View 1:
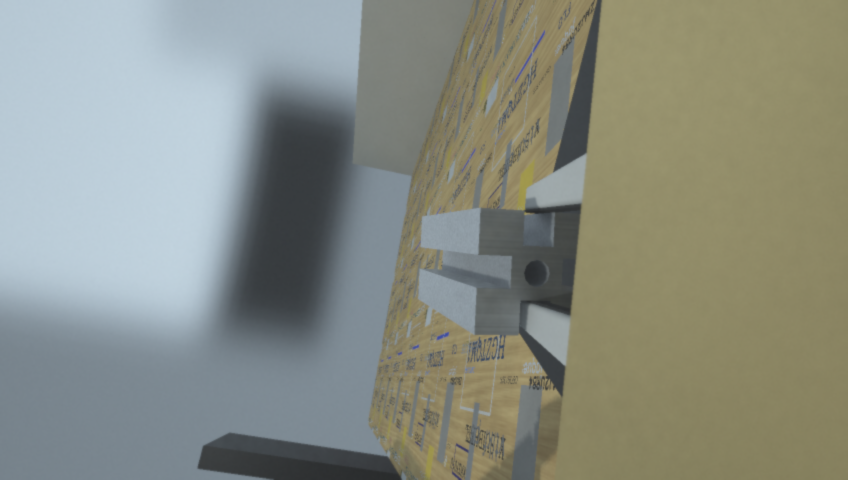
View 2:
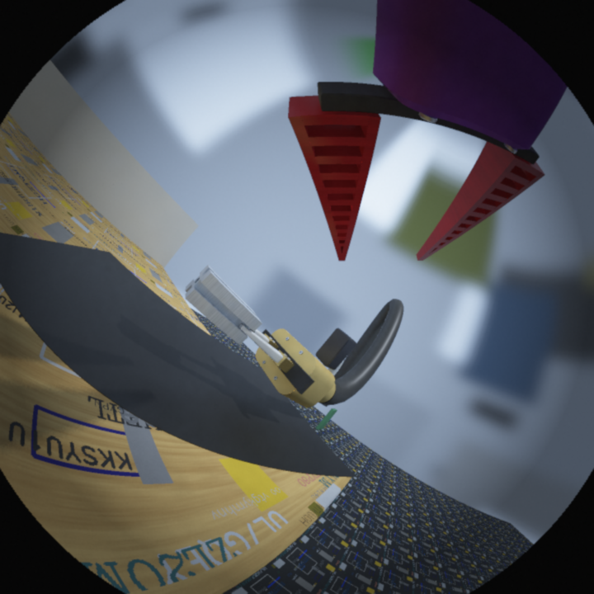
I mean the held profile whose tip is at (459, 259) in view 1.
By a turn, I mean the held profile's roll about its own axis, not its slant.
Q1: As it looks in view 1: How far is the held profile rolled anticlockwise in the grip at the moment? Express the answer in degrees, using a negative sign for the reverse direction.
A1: 3
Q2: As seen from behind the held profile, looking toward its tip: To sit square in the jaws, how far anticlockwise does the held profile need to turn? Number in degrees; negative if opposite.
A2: -3
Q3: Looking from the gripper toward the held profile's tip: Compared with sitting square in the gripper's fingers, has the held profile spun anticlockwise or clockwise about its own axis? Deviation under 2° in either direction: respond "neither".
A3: anticlockwise
